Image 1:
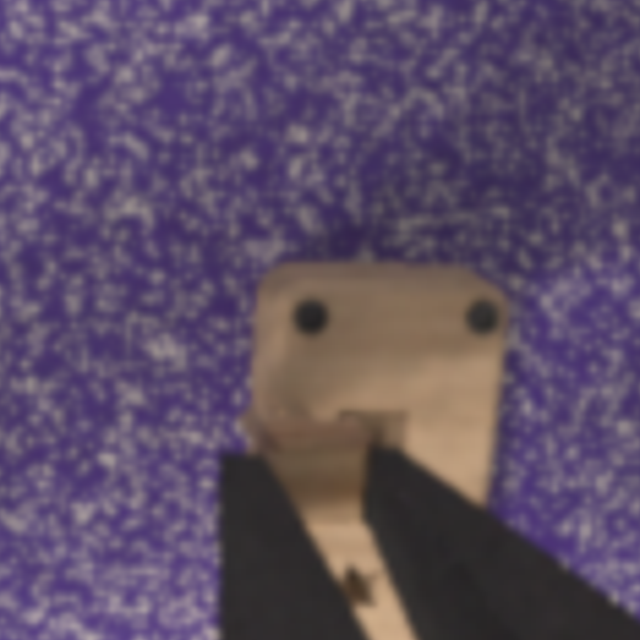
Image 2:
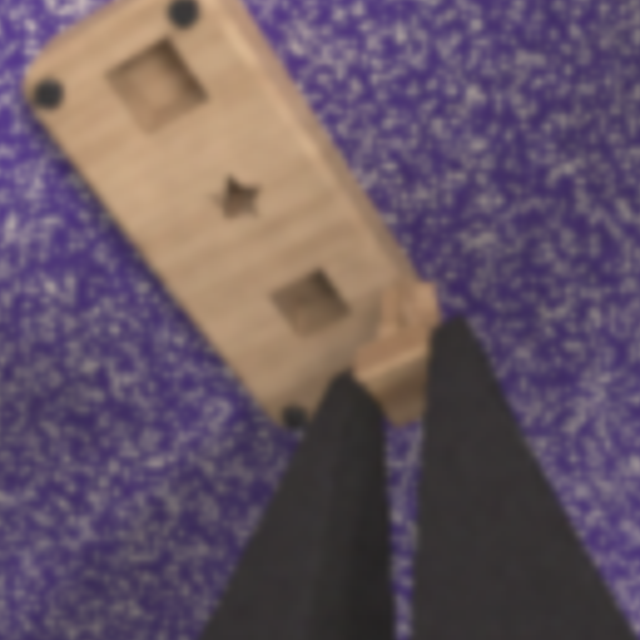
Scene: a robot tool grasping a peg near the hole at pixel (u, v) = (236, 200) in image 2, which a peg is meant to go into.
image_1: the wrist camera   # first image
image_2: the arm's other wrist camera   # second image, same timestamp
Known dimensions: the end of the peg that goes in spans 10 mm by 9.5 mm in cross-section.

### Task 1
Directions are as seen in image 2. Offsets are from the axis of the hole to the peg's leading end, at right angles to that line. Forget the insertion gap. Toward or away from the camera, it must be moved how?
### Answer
Toward the camera
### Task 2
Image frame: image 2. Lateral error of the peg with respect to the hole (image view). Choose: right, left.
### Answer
Right
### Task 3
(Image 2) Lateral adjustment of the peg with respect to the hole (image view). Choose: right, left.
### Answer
Left
